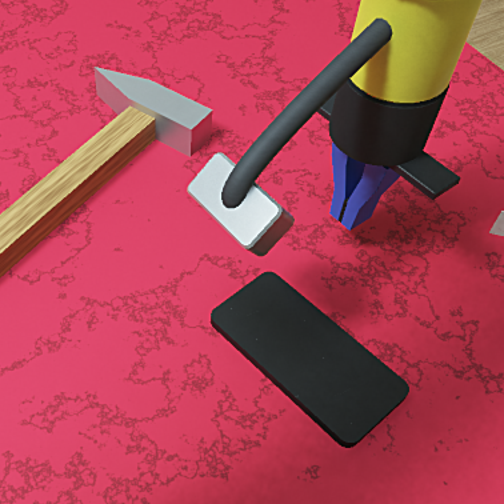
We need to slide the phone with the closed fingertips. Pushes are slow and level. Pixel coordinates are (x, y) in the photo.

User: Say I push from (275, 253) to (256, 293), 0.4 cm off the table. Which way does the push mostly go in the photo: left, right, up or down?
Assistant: down

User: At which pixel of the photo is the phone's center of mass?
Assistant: (305, 352)

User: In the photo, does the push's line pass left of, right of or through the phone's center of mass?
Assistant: Left of it

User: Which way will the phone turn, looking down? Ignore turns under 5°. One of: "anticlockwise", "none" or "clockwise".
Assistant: anticlockwise
